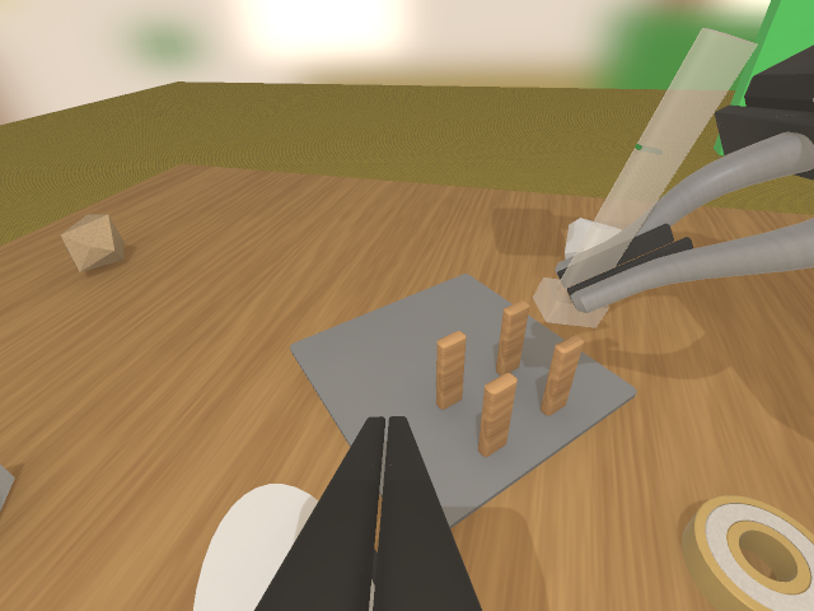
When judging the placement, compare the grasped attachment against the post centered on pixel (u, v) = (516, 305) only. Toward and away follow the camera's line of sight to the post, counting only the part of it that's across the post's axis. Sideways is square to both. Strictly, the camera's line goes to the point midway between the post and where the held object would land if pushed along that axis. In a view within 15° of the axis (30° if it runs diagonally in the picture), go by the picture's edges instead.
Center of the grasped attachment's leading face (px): [563, 312]
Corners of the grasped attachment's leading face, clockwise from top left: [531, 297], [579, 303], [596, 328], [545, 322]
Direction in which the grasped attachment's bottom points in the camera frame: [-0.23, 0.77, 0.60]
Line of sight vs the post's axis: 54°
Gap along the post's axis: 3.1 mm
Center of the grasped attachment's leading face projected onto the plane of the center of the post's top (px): [561, 320]

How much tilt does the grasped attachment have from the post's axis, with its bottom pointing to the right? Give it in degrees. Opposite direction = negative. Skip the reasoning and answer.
-15

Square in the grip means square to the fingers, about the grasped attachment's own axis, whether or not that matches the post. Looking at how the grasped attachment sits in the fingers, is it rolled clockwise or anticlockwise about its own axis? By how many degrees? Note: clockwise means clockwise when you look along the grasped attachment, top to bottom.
Anticlockwise, 14°

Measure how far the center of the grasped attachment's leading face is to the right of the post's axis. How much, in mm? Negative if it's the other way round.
15.3

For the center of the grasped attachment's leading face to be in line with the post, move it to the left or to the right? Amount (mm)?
Left, 15.3 mm

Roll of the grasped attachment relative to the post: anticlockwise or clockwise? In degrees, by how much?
Clockwise, 26°

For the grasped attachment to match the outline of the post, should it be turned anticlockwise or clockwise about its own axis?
Anticlockwise

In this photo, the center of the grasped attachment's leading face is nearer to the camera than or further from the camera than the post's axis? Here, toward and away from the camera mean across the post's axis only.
Nearer
